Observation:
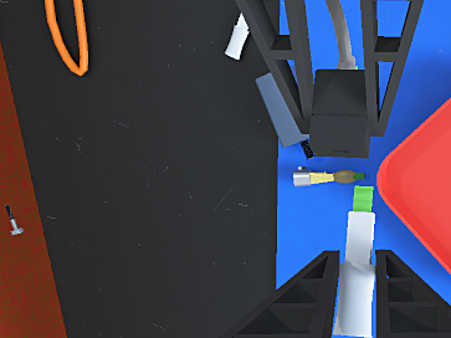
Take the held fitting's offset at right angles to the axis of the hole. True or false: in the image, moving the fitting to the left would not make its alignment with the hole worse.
True
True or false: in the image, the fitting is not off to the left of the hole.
True
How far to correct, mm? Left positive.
8.2 mm
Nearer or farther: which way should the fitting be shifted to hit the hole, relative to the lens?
Farther
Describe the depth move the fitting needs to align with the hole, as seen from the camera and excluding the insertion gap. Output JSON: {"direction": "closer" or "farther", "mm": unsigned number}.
{"direction": "farther", "mm": 2.5}
